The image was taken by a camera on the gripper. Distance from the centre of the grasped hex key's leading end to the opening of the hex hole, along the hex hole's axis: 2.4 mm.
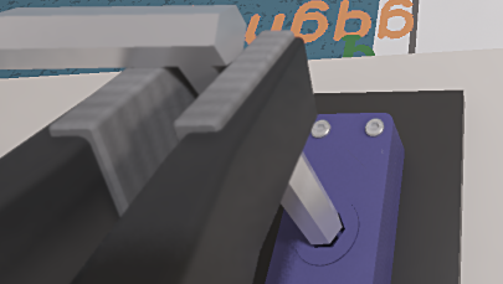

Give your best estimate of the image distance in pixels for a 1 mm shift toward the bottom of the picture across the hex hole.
4.1
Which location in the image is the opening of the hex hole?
(326, 229)
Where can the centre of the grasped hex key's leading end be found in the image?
(324, 228)
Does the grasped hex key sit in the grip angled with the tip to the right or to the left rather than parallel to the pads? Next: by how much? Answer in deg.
0 degrees
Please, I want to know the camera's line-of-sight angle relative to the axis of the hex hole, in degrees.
21 degrees
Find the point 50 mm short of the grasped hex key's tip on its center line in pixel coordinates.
(264, 135)
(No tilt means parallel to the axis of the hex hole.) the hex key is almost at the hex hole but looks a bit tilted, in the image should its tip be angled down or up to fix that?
its tip should be angled up.
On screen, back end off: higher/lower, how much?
Higher, 7°
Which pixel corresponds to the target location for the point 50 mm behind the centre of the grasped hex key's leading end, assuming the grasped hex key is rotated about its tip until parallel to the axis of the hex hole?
(252, 164)
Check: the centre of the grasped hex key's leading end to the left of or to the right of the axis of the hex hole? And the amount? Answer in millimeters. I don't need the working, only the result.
right, 0.1 mm
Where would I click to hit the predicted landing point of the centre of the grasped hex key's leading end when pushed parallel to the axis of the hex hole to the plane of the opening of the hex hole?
(327, 230)
